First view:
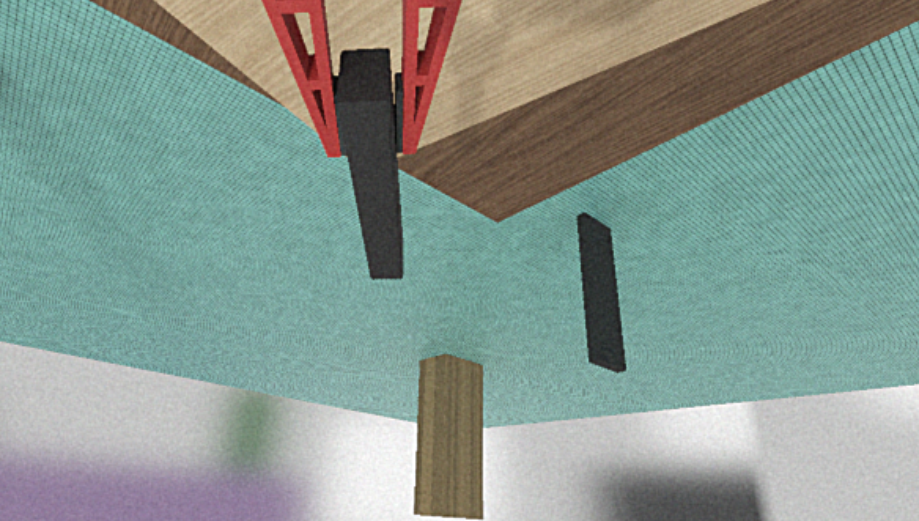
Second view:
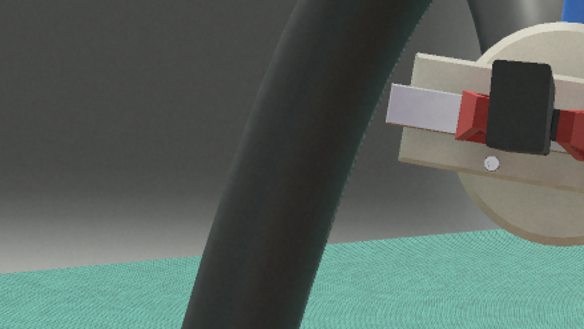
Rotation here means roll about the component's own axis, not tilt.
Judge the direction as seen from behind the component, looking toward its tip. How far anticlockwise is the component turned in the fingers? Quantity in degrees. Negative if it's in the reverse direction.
-4
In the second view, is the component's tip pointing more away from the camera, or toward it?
Toward
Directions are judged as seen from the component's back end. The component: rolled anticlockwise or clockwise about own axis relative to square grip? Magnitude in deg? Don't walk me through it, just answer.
4° clockwise
